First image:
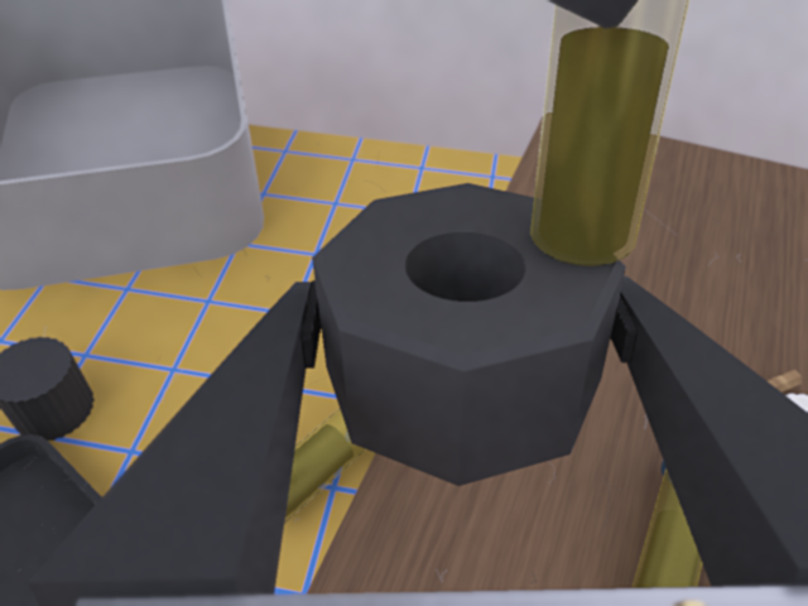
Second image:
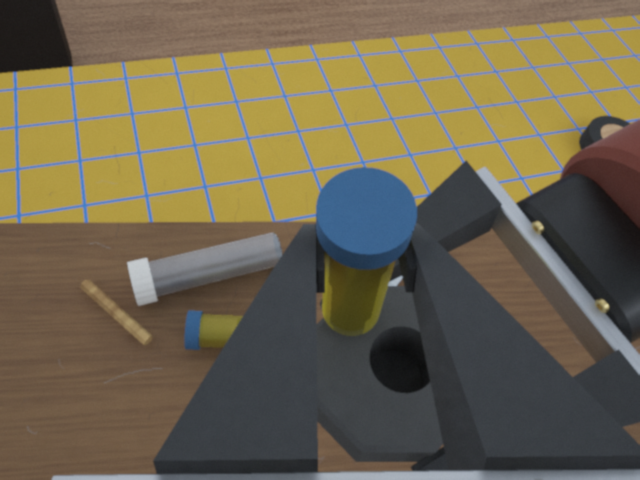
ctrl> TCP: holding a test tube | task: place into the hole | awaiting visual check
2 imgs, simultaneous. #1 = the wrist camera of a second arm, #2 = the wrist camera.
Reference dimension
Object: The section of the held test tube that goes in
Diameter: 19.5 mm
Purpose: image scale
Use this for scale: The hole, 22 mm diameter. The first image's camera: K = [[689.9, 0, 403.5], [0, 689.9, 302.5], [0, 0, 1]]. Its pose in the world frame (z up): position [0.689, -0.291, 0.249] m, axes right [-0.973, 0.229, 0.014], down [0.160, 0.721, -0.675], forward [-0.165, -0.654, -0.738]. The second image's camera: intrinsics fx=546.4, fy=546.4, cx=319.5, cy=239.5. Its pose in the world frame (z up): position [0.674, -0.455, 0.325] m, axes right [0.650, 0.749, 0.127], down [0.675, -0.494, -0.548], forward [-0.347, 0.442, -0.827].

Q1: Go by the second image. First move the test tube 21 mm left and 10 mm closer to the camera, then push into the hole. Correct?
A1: No. That move goes the wrong way. Move the test tube 21 mm right and 10 mm closer to the camera. Then guide it straight in.
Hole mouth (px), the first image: (465, 264)
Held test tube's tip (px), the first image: (581, 239)
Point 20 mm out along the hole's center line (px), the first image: (468, 165)
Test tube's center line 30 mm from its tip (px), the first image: (607, 85)
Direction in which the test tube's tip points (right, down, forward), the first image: [0.02, 0.78, 0.62]
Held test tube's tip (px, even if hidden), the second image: (350, 309)
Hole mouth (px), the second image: (403, 358)
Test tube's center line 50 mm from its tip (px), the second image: (361, 241)
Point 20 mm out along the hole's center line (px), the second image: (412, 340)
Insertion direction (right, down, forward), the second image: [0.00, 0.46, 0.89]
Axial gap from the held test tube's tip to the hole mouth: 0 mm
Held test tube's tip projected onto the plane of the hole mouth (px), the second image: (350, 309)
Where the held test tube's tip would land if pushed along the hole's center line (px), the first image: (581, 241)
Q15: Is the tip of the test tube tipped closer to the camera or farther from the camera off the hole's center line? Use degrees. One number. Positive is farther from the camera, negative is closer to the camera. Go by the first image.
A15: 0.0
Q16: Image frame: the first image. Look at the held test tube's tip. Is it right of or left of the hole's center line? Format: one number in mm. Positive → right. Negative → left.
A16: 21
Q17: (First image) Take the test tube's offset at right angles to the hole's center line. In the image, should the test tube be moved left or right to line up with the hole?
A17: Left
